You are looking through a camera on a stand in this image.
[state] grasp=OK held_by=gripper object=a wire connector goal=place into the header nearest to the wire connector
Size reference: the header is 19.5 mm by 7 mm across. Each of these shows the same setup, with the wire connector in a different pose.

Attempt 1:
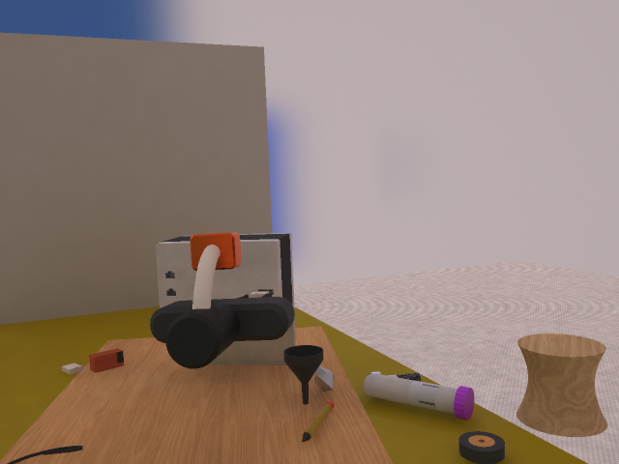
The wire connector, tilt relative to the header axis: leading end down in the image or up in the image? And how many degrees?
Down, 4°
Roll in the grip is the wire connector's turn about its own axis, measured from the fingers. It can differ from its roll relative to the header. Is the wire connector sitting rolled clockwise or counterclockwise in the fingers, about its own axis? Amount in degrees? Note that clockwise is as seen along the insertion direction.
0°
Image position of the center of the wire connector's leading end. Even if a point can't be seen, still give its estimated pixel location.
(261, 294)

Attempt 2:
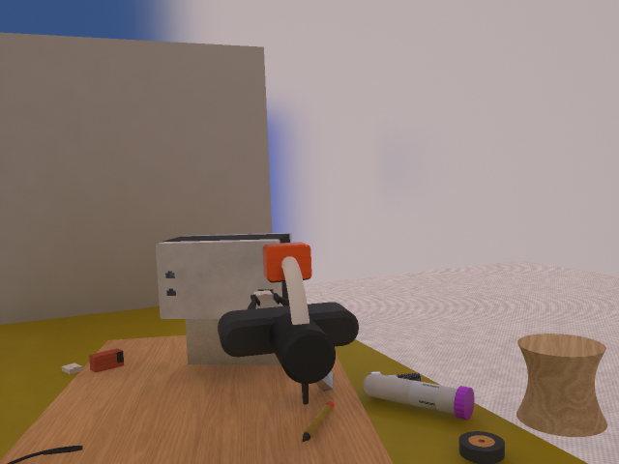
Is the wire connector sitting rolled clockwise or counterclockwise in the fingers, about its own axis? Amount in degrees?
0°
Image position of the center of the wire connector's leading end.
(261, 293)

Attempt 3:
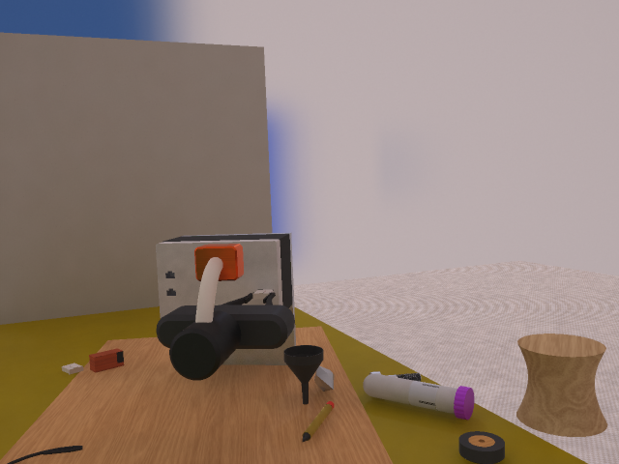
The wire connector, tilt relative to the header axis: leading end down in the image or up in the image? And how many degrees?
0°
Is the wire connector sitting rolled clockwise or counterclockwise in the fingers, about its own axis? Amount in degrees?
0°
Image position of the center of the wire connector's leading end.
(265, 292)

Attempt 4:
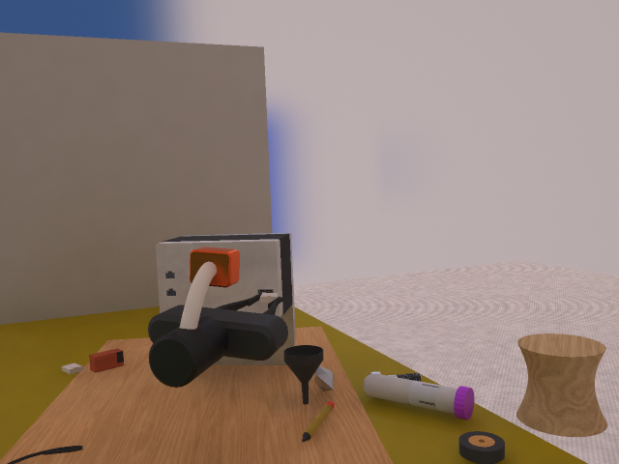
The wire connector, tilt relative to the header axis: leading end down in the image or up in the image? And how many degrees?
Down, 1°
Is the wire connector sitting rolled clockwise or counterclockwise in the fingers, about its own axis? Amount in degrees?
0°
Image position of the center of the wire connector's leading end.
(270, 295)

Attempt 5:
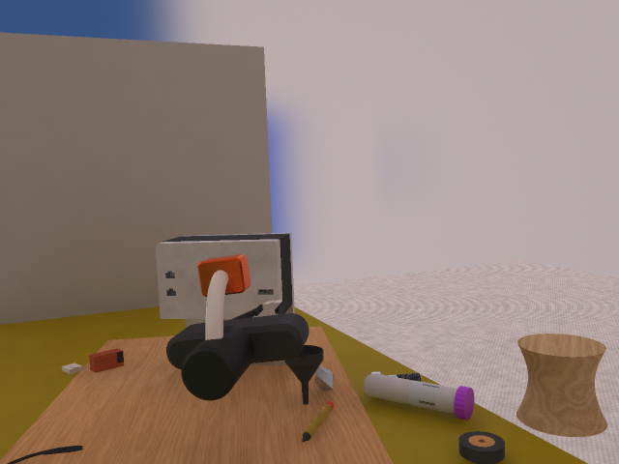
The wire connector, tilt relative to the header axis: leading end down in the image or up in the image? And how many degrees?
Down, 4°
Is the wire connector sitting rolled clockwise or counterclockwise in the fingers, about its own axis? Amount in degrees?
0°
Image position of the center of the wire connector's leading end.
(274, 303)

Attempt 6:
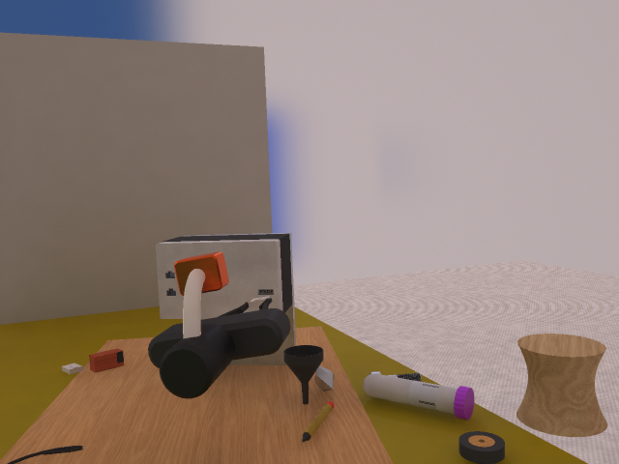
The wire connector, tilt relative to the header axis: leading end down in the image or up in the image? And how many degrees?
Down, 2°
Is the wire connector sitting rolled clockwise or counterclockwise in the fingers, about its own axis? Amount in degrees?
0°
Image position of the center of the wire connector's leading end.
(261, 299)

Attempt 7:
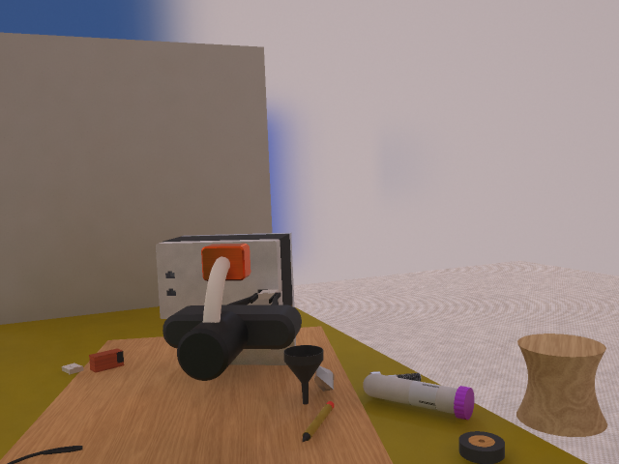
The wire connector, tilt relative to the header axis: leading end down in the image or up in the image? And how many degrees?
0°
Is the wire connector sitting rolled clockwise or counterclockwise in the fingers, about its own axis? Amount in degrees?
Counterclockwise, 2°
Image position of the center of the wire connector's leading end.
(270, 292)

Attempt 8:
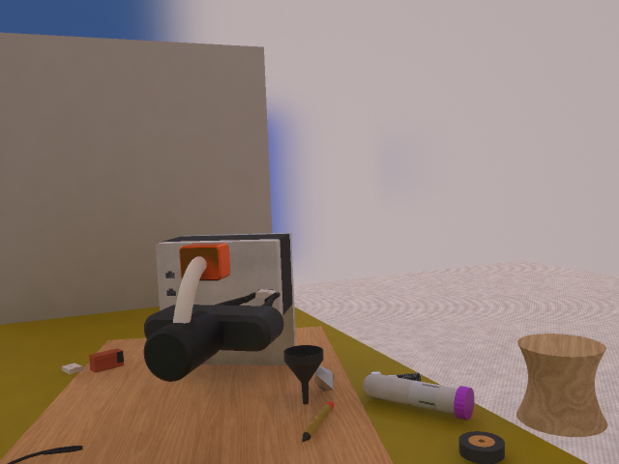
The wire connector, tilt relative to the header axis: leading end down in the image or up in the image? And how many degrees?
Down, 2°
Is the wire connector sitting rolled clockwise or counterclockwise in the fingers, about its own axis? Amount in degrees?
Clockwise, 6°
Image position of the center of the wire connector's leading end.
(268, 292)
